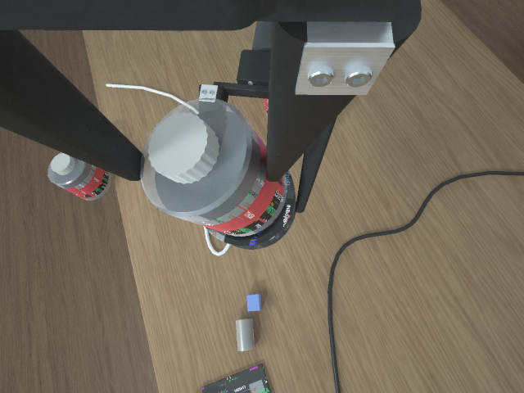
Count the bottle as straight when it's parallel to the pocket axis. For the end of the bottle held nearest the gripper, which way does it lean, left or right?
left

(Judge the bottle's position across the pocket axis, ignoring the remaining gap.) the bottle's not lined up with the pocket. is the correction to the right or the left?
to the left

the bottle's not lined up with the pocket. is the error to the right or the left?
to the right

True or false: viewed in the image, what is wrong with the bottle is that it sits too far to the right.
True

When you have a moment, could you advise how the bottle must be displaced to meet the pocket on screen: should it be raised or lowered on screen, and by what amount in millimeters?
Raised, 8.2 mm

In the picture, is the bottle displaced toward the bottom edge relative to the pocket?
Yes
